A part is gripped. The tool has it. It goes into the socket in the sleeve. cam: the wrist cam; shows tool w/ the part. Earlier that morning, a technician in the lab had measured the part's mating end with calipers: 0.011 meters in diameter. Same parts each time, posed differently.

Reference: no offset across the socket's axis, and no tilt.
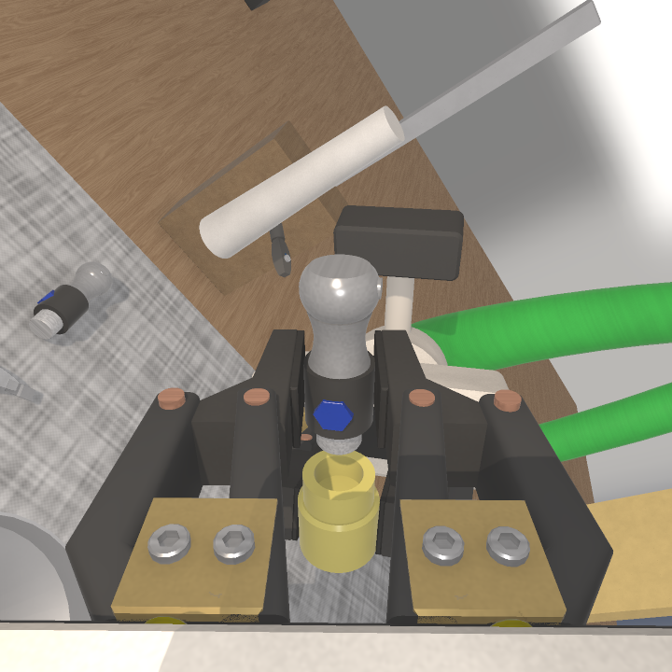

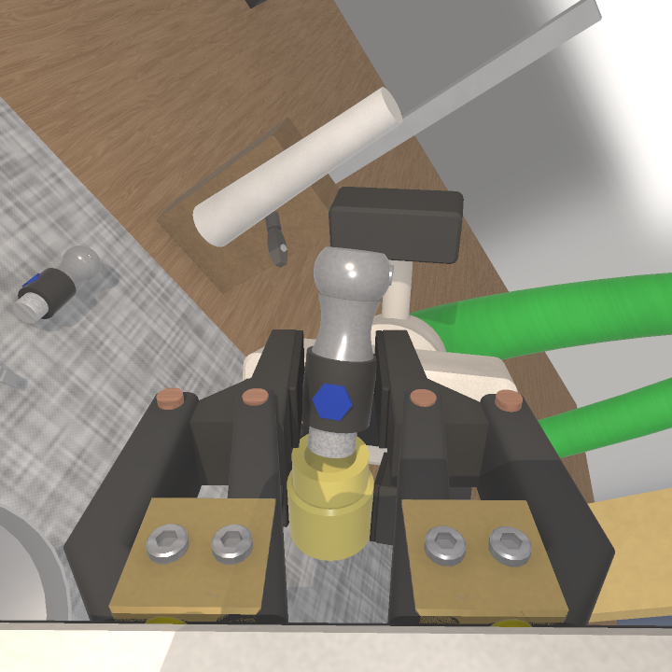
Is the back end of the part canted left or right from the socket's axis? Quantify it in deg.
7° right
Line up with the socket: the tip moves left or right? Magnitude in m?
0.0002 m left
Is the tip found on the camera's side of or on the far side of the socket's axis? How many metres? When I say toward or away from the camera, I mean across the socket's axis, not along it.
0.0025 m to the camera's side
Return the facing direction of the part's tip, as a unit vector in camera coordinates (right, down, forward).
[-0.12, 0.97, 0.20]
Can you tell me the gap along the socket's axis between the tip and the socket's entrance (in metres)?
0.0039

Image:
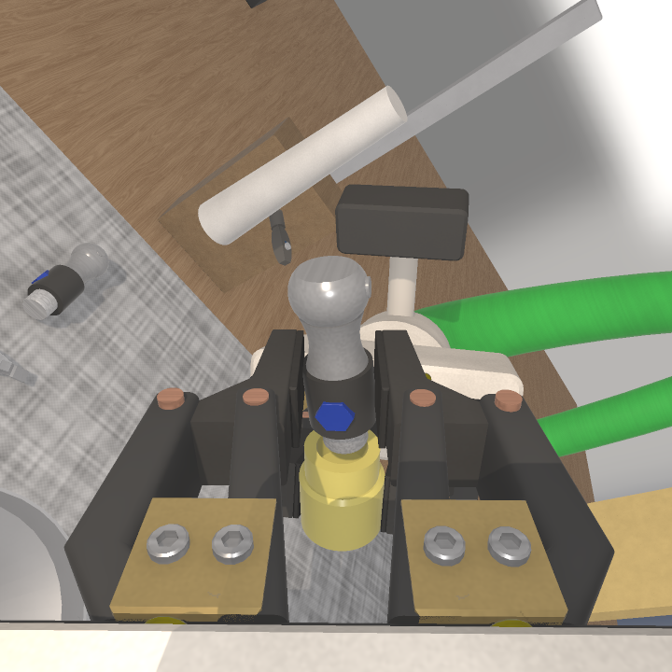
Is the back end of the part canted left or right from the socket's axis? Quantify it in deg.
6° left
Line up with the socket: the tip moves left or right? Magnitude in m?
0.0009 m left
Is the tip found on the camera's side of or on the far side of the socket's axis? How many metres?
0.0018 m to the far side
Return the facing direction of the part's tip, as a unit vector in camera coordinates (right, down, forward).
[0.10, 0.85, 0.52]
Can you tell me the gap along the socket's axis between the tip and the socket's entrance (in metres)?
0.0007

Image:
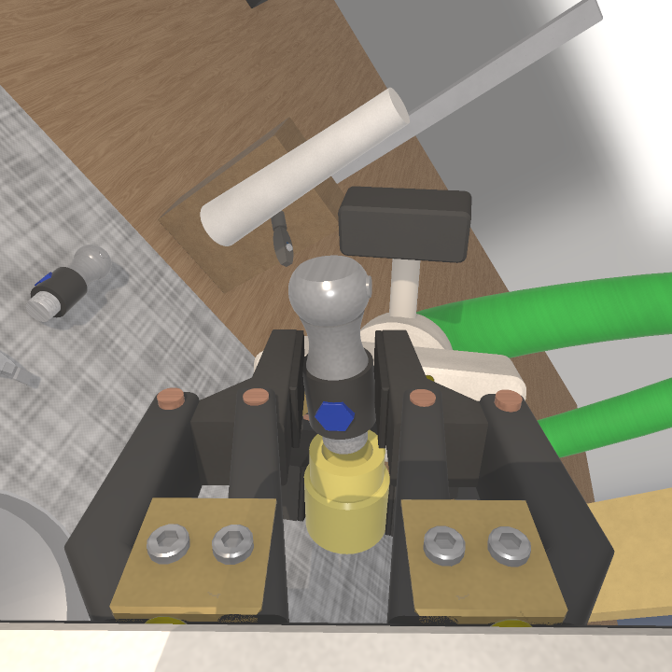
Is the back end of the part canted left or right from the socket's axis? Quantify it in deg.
5° left
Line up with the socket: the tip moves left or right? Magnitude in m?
0.0005 m right
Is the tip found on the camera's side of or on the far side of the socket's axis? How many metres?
0.0018 m to the far side
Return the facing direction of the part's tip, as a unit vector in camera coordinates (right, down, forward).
[0.09, 0.85, 0.51]
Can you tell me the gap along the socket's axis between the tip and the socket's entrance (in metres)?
0.0015

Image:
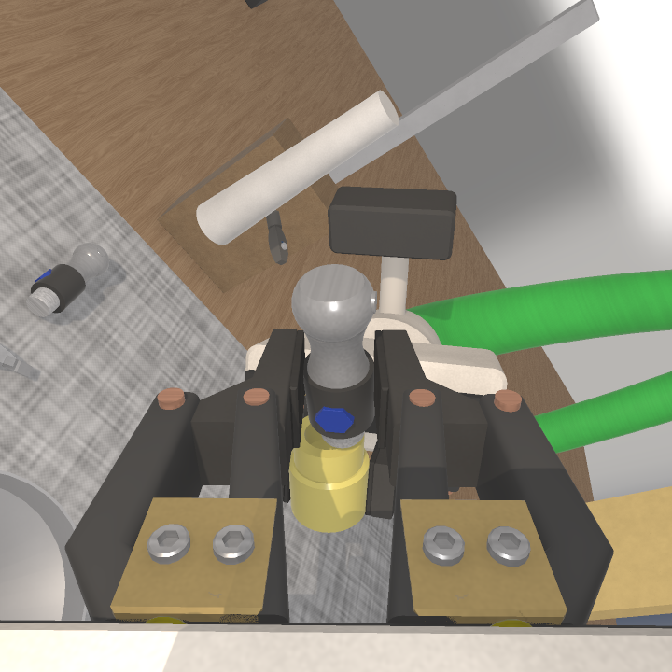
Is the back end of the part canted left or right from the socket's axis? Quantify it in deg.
3° left
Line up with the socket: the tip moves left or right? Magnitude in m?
0.0036 m left
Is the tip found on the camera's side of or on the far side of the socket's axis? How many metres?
0.0029 m to the camera's side
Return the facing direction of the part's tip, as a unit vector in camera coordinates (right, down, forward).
[0.06, 0.75, 0.65]
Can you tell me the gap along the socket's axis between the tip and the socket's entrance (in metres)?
0.0031

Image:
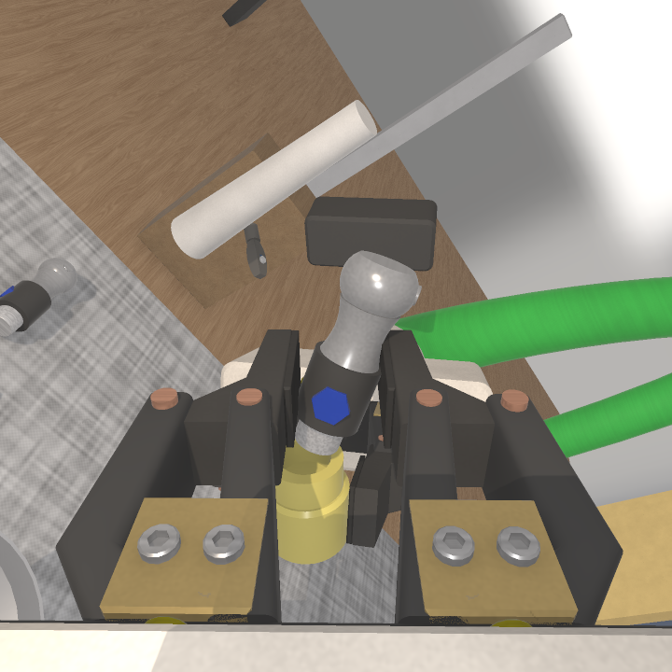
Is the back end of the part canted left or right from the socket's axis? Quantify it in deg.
20° right
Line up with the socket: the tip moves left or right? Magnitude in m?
0.0026 m left
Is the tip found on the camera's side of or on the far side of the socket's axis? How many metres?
0.0002 m to the camera's side
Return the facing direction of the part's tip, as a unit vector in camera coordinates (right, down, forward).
[-0.34, 0.89, 0.31]
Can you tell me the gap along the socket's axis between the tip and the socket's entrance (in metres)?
0.0045

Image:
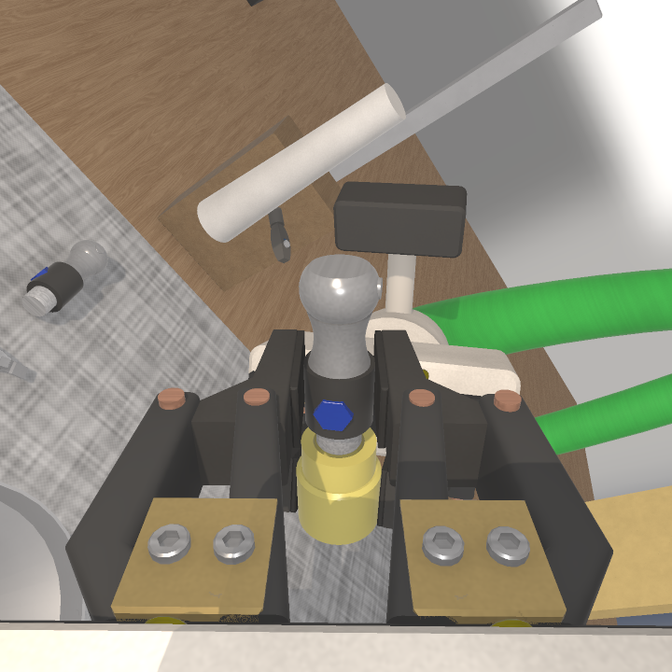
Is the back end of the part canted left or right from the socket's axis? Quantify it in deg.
0°
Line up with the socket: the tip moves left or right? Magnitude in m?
0.0000 m
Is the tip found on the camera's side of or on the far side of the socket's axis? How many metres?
0.0001 m to the camera's side
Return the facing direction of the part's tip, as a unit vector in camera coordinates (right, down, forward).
[0.00, 0.87, 0.50]
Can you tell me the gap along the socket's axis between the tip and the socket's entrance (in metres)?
0.0002

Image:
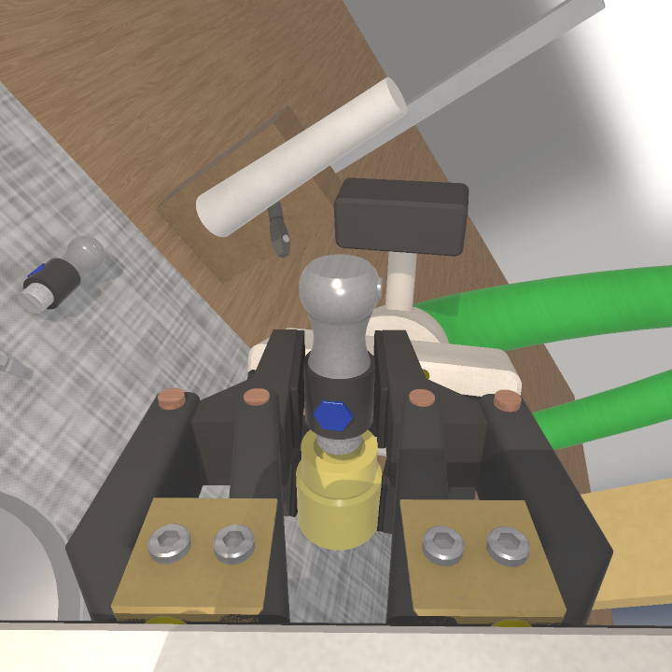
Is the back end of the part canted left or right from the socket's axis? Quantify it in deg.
0°
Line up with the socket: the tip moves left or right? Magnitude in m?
0.0001 m right
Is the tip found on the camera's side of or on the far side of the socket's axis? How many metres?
0.0016 m to the far side
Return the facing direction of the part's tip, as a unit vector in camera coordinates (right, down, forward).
[0.00, 0.87, 0.50]
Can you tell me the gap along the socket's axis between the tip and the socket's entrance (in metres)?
0.0002
